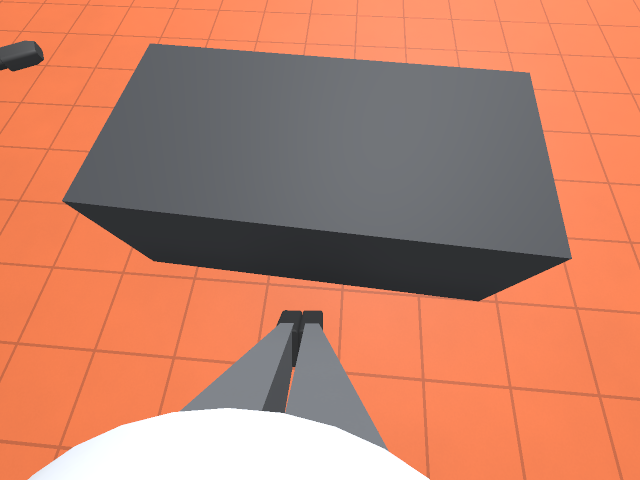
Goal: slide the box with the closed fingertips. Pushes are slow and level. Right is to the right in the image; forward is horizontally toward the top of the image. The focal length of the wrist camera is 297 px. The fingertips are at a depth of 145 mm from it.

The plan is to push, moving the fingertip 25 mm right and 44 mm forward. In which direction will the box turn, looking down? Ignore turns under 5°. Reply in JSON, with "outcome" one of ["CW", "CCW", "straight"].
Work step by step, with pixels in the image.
The push goes from (302, 325) to (350, 241).
In the image, it goes mostly up.
The center of mass is at (320, 177). Projected to the push's height, it's at (320, 201).
The push's line passes right of the center of mass.
Pushing up, right of the center of mass, turns it counterclockwise.
Answer: {"outcome": "CCW"}

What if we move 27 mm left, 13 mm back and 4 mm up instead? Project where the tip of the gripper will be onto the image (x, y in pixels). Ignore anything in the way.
(243, 353)

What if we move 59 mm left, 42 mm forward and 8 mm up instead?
(190, 240)

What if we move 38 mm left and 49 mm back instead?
(209, 444)
